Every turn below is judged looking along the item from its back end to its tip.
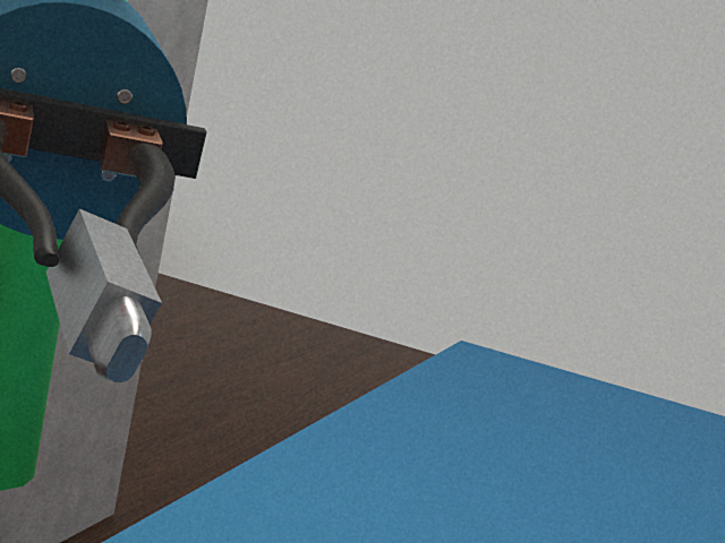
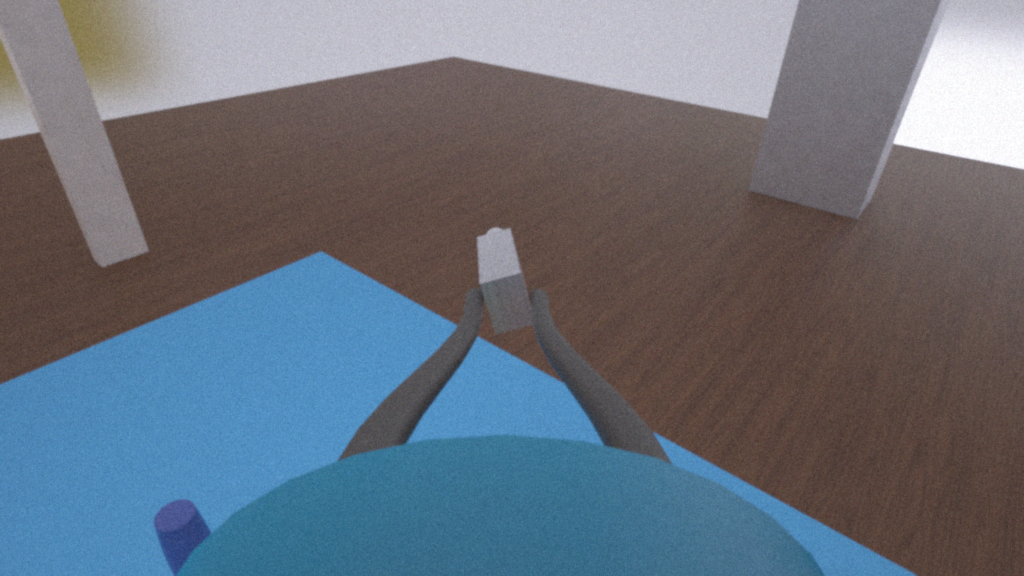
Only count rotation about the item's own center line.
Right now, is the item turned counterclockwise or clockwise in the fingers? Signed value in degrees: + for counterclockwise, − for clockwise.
16

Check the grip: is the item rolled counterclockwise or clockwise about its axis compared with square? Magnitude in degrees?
counterclockwise, 16°

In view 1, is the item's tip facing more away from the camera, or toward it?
toward
